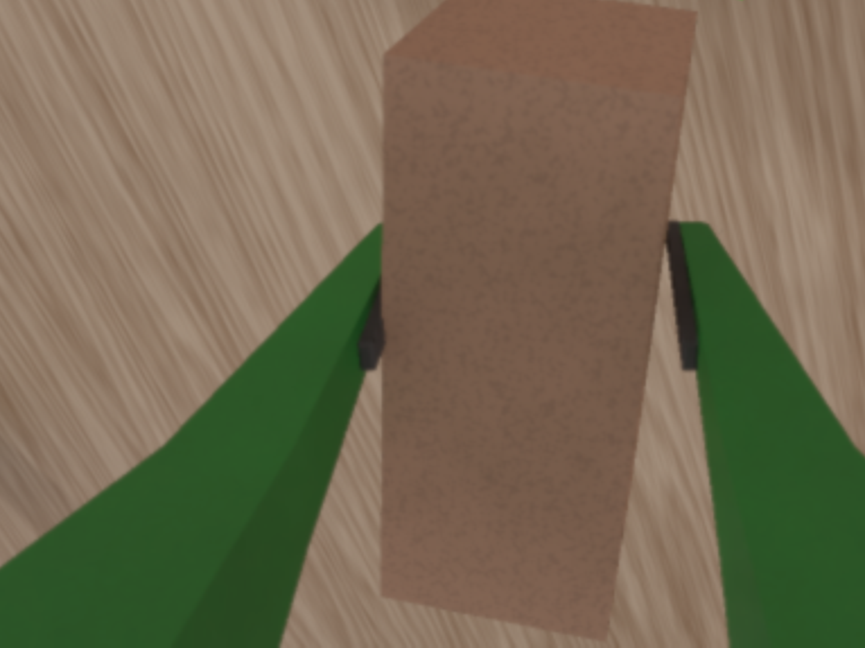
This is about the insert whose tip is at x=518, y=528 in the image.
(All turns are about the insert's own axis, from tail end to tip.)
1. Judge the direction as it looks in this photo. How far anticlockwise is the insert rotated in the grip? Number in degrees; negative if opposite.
-8
